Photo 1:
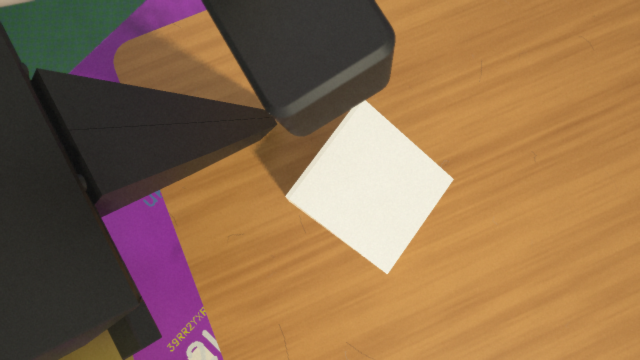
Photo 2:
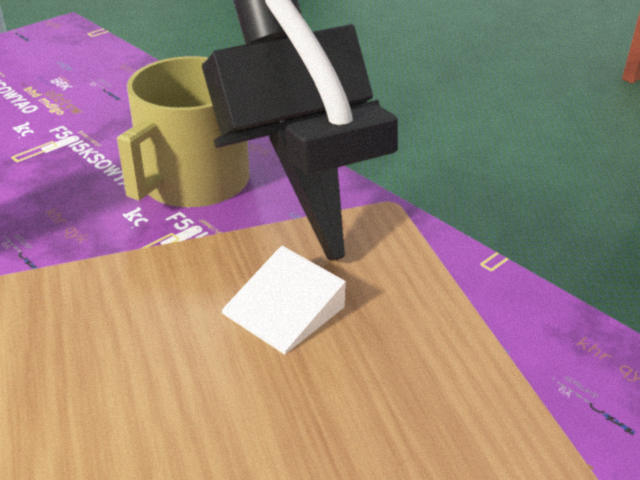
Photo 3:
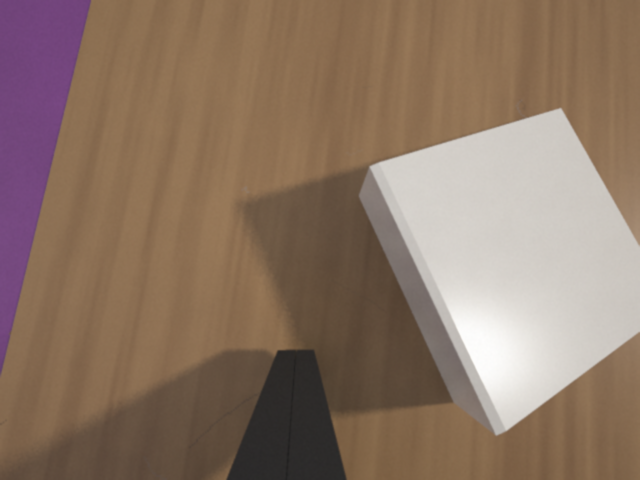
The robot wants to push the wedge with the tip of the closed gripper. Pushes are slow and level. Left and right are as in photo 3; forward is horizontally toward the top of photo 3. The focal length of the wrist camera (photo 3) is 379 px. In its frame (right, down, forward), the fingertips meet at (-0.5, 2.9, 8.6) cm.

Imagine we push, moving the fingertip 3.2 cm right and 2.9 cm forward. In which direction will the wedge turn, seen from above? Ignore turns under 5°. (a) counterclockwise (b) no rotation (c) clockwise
c

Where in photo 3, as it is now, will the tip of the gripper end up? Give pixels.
(430, 242)
